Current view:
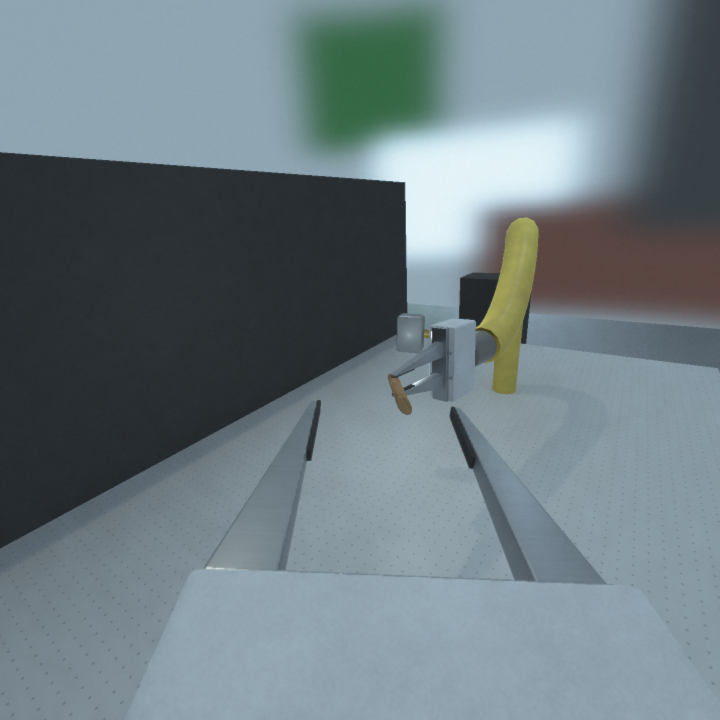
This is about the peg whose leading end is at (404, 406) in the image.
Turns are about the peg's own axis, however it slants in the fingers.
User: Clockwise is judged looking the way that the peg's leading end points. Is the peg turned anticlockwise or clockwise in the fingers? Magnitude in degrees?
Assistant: clockwise, 29.4°
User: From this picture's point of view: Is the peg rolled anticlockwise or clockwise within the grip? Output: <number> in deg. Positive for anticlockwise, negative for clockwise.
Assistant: +29.4
